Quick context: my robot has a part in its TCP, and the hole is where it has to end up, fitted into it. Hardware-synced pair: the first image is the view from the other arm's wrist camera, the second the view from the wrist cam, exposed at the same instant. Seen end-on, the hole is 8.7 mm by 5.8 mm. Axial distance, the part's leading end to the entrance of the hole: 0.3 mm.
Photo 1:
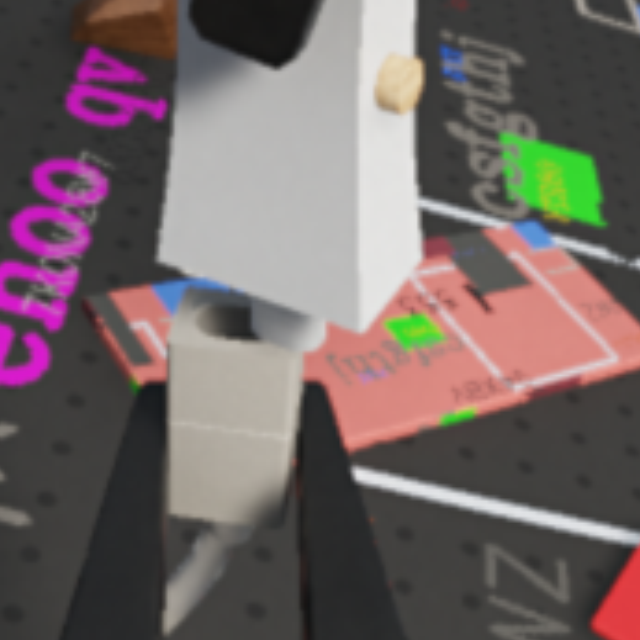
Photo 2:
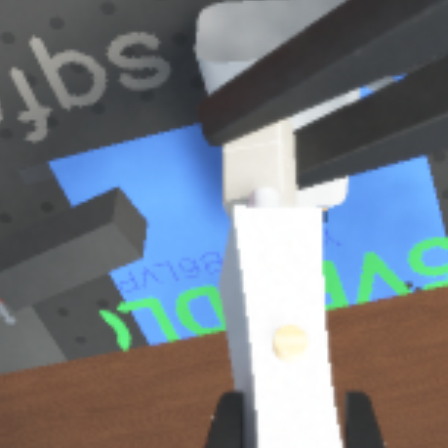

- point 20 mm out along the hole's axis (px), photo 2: [265, 326]
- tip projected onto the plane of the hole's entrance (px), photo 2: [262, 200]
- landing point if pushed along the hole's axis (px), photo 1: [287, 335]
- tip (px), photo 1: [287, 332]
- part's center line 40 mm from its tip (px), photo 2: [285, 436]
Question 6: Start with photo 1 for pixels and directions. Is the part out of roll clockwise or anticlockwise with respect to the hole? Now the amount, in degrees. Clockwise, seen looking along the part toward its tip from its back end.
clockwise, 21.2°
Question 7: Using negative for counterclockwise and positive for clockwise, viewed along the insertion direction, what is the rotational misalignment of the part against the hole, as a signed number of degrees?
+21.2°
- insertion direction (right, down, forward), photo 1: [-0.03, 0.84, 0.55]
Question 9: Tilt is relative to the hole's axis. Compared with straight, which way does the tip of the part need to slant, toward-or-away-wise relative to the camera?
Toward the camera
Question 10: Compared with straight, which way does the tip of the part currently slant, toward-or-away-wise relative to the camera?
Away from the camera
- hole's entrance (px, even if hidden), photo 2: [261, 219]
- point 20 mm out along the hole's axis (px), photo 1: [246, 146]
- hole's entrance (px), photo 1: [238, 320]
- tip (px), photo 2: [262, 201]
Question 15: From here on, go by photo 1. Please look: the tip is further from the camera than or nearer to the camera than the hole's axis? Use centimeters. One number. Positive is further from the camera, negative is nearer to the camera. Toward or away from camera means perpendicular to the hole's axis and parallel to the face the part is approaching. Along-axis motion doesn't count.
-0.19
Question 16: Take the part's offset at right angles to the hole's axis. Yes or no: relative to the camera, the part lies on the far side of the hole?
No
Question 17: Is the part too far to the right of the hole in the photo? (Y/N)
Y
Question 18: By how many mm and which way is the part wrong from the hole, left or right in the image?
4.9 mm right
